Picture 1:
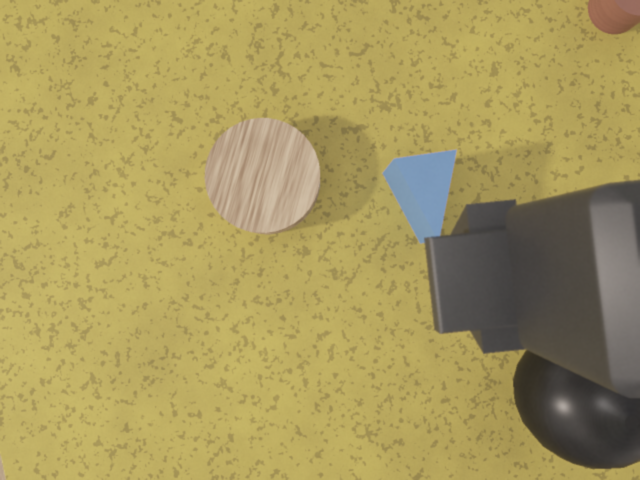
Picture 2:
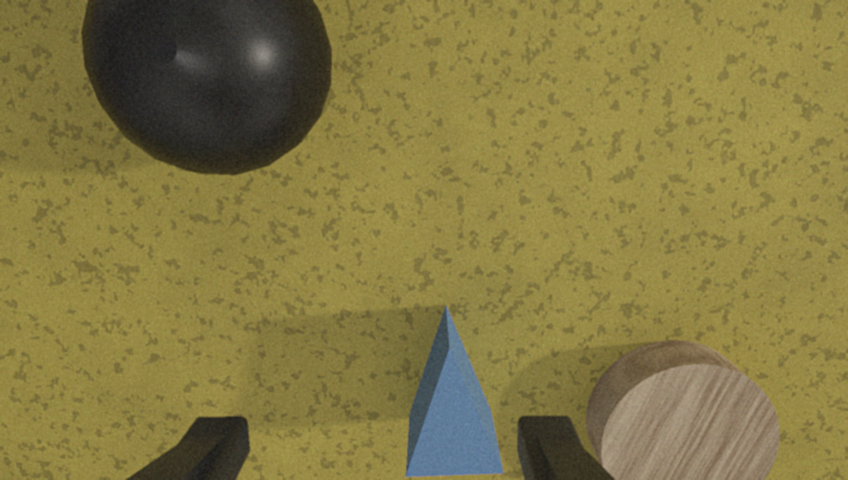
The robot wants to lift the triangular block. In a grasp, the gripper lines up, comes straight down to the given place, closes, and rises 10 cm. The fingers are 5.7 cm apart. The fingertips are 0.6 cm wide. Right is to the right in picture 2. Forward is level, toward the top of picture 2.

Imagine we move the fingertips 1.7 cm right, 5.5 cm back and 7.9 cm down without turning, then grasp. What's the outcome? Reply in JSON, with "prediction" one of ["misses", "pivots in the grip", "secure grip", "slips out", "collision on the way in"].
{"prediction": "secure grip"}

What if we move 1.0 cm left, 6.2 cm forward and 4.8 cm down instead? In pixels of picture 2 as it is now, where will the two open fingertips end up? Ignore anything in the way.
[251, 131] and [462, 129]

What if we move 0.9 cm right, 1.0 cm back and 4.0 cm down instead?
[327, 385] and [526, 384]
